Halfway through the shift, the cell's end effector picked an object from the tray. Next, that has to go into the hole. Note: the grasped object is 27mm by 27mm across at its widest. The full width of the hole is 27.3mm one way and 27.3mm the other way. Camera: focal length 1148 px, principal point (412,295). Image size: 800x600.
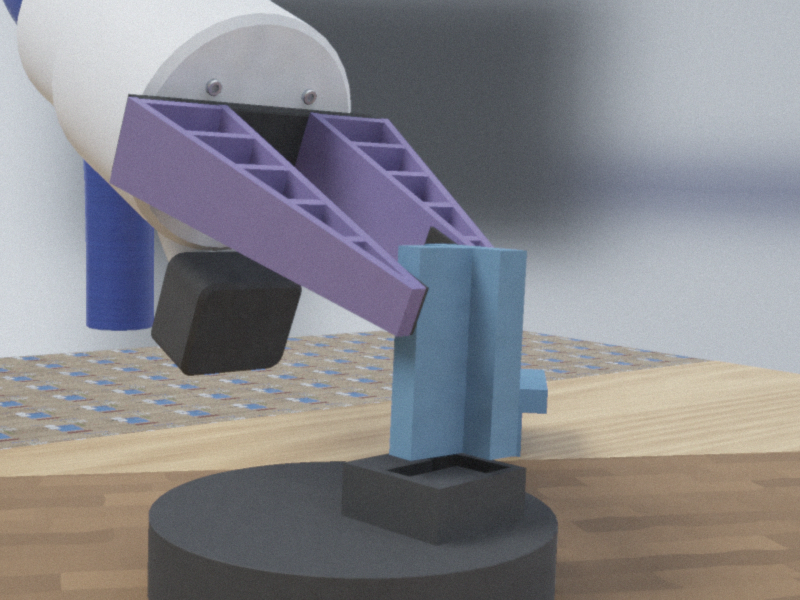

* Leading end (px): (440,451)
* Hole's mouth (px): (434,465)
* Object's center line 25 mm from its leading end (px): (444,352)
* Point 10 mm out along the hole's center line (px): (436,426)
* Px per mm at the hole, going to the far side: 0.9
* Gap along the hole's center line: 4.1 mm
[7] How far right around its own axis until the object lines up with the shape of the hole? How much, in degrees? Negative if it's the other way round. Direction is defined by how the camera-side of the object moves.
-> +5
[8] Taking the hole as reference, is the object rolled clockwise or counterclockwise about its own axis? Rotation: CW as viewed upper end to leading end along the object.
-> Clockwise
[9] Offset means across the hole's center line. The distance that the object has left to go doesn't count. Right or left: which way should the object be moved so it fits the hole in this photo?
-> left
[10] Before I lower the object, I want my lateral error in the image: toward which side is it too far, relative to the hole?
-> The right.
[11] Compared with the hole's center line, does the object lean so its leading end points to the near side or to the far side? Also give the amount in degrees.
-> 1 deg to the near side
